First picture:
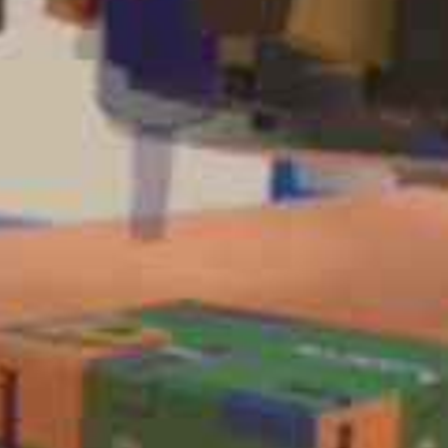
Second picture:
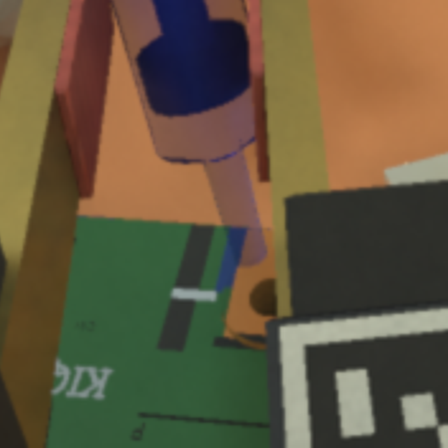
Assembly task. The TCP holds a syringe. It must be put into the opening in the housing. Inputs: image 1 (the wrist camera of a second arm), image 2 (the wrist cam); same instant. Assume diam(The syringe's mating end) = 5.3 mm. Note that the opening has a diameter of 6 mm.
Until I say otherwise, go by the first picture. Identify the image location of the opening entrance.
(117, 331)
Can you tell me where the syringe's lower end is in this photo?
(147, 235)
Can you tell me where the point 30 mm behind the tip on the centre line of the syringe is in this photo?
(163, 10)
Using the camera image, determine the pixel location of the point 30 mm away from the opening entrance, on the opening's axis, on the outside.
(126, 95)
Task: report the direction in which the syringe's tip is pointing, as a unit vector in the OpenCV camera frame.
[-0.10, 0.87, 0.48]
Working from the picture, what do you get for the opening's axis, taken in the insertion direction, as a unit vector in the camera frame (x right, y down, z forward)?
[-0.05, 0.99, 0.16]
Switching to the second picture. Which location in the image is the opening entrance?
(271, 297)
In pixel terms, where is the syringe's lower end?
(251, 256)
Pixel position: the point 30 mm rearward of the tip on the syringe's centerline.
(191, 44)
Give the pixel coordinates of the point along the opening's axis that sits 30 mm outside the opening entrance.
(260, 136)
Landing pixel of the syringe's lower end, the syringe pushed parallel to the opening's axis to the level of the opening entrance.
(255, 318)
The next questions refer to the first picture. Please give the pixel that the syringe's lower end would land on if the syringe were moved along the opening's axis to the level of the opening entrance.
(143, 329)
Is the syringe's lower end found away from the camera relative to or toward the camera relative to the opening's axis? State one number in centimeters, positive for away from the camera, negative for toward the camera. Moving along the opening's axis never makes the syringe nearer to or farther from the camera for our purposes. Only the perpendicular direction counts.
0.16
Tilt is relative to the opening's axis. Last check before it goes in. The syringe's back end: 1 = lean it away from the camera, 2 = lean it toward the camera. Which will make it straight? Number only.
1
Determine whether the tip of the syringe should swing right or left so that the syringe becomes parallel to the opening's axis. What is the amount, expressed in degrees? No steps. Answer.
Right, 1°
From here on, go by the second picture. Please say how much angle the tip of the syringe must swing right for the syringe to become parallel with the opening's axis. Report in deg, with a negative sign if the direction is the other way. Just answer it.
-10
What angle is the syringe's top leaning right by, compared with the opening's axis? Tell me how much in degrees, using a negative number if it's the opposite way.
-10
